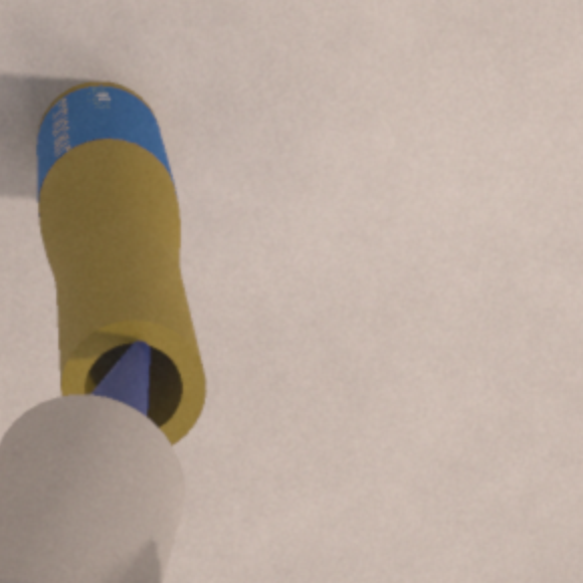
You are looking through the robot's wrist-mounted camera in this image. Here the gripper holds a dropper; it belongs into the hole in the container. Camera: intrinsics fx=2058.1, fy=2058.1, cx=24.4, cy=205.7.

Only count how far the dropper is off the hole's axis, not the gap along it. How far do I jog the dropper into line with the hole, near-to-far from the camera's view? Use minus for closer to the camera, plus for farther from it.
+4.9 mm
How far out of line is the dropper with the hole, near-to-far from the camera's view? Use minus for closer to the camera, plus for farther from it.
-4.9 mm
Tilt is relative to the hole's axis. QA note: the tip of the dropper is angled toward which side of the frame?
Right
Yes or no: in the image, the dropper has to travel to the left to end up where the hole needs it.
Yes
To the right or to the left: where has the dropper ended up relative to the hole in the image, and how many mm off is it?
To the right, 1.4 mm
